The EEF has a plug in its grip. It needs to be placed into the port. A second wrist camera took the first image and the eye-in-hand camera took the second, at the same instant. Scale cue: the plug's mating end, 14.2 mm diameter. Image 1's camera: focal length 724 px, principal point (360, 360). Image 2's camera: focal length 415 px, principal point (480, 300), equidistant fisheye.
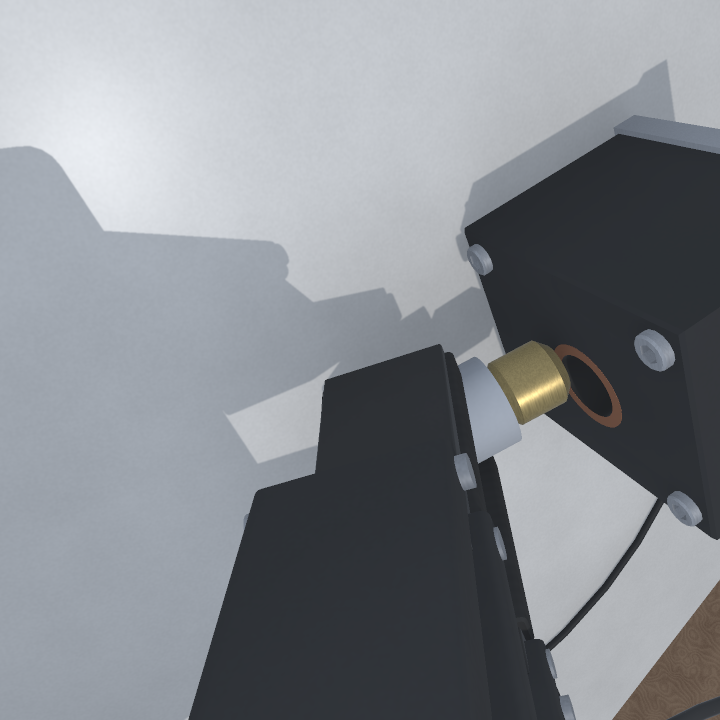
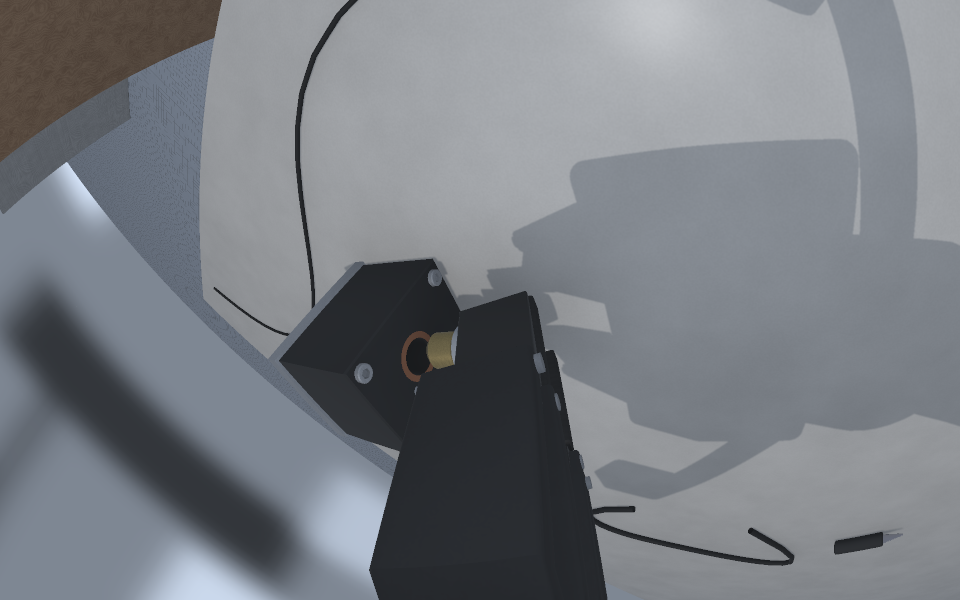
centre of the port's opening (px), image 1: (586, 385)
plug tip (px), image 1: (556, 366)
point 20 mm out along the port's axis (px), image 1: (506, 440)
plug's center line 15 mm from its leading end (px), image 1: (492, 401)
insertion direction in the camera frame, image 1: [0.83, -0.53, 0.16]
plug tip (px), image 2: (433, 350)
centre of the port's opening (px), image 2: (419, 356)
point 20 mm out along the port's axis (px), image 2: (461, 360)
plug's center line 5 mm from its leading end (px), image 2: (444, 350)
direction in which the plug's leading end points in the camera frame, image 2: [-0.88, 0.10, 0.46]
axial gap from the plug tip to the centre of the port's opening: 2 mm
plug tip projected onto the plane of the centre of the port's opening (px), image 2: (430, 350)
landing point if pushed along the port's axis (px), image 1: (563, 361)

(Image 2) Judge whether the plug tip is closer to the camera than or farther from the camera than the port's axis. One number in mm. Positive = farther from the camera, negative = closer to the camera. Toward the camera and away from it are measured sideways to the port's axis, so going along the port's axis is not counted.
6

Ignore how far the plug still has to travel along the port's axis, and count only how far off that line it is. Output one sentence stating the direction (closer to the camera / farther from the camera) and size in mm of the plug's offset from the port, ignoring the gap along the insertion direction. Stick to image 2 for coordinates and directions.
The plug is 6 mm farther from the camera.

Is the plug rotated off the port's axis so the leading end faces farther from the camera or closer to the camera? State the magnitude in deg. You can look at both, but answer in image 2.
closer, 5°

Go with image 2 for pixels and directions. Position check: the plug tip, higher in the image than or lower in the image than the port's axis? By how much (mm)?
higher, 3 mm

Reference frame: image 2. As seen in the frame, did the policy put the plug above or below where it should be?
Above
